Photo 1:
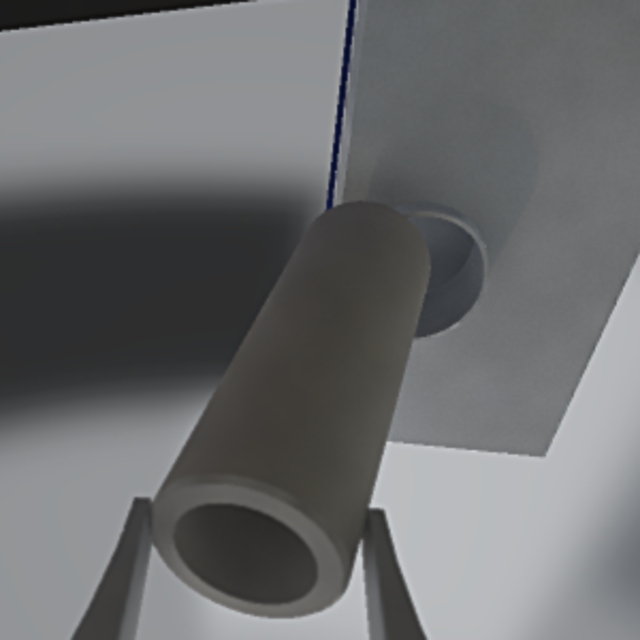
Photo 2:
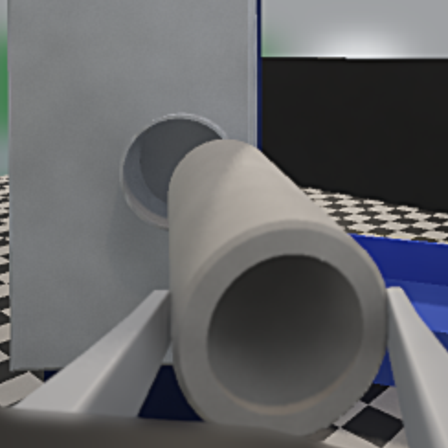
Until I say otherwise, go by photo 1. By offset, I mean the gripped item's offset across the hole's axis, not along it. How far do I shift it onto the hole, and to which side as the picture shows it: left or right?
15 mm to the right

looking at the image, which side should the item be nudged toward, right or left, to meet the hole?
right

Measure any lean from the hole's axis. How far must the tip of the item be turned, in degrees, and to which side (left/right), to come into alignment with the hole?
11 degrees, left

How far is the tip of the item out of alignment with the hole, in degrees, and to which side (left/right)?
11 degrees, right

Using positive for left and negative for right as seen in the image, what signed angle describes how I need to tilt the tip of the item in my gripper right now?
11°

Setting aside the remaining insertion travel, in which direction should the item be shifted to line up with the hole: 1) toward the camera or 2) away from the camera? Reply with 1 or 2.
2

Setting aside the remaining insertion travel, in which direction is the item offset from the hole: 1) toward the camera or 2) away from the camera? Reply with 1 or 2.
1
